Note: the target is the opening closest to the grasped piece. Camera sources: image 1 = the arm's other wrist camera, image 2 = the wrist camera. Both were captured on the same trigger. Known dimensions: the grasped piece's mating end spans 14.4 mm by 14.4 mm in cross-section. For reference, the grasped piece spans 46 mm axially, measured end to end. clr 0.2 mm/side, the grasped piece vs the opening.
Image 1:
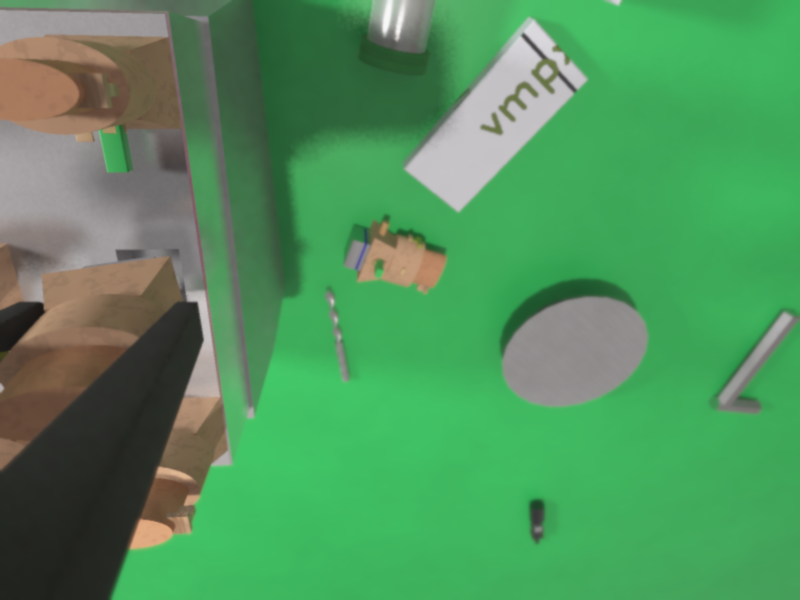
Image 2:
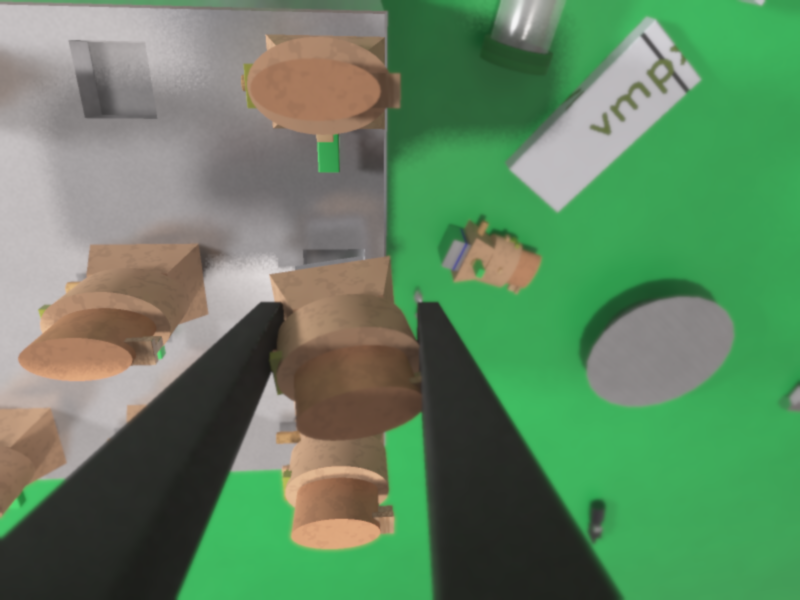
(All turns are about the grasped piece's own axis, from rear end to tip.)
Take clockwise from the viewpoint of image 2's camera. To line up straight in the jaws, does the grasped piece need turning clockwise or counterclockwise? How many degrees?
clockwise, 4.8°
